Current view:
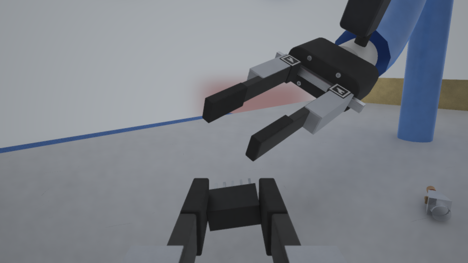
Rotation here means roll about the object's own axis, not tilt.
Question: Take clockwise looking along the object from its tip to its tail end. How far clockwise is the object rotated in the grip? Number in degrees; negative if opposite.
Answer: 9
